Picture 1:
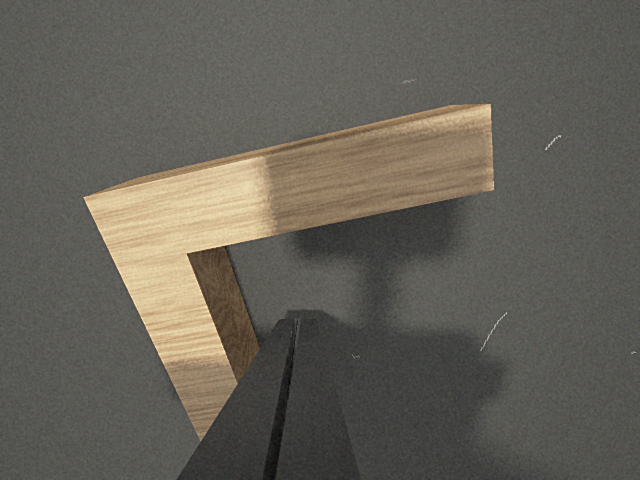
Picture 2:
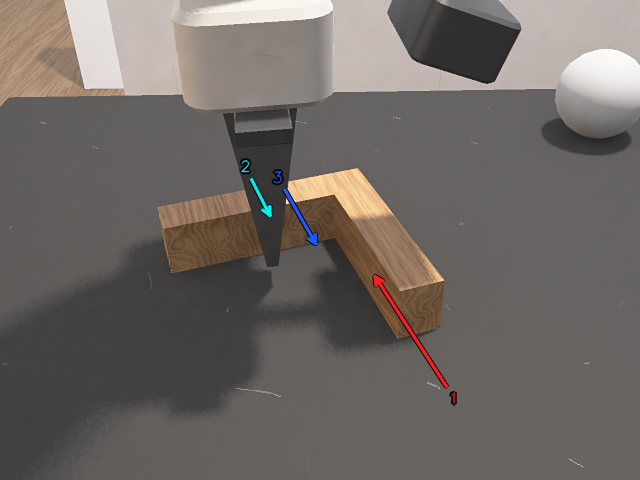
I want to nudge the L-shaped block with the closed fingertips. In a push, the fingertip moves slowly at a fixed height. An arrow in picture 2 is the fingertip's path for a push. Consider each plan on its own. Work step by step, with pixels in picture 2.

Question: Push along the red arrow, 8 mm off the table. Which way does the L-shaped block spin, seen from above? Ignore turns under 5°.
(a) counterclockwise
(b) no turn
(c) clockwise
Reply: Center of mass: (316, 234)
Path: (446, 386) to (375, 276)
Looking along the push, its line passes 17 mm right of the center of mass.
Pushing on the right turns it counterclockwise.
Answer: a

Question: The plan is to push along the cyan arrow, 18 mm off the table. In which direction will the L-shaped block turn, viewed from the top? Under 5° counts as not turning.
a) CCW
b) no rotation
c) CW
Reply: Center of mass: (316, 234)
Path: (251, 179) to (269, 215)
Looking along the push, its line passes 18 mm right of the center of mass.
Pushing on the right turns it counterclockwise.
Answer: a
